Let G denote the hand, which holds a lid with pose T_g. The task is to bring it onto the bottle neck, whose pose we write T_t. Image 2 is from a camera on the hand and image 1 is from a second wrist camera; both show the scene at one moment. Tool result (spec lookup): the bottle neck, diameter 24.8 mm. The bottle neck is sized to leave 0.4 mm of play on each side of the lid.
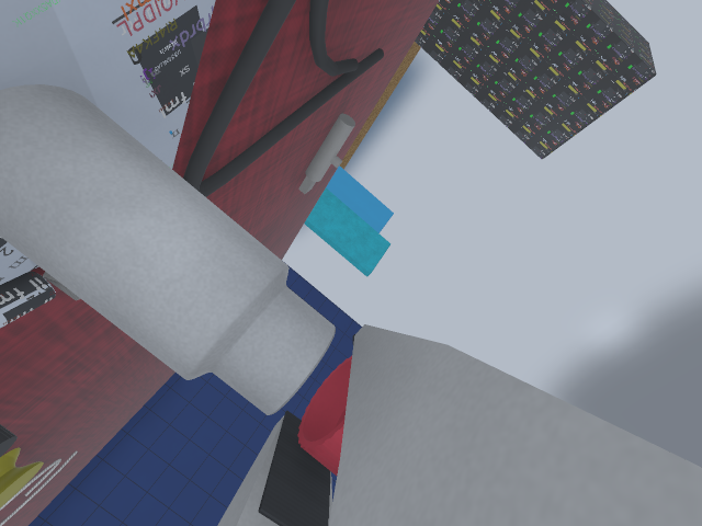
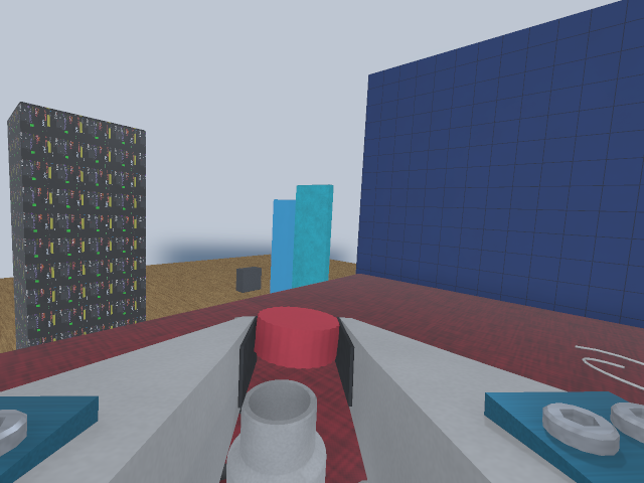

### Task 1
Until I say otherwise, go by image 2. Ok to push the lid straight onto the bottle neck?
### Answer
No. Tilt the lid's back end 4° to the left and 4° nearer to the camera, pivoting on its leading end. Move the lid 4.5 mm to the left and 8.5 mm nearer to the camera. Then guide it straight on.
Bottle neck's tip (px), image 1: (303, 368)
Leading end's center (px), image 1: (335, 395)
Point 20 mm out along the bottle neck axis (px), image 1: (366, 419)
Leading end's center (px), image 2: (295, 350)
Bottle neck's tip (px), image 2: (280, 399)
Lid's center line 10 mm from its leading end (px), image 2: (298, 322)
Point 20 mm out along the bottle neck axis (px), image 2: (282, 341)
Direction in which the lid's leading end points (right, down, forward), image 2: [-0.12, 0.99, 0.01]
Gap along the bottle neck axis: 13.0 mm
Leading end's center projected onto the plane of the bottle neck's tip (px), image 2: (293, 384)
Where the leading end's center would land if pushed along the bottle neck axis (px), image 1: (298, 365)
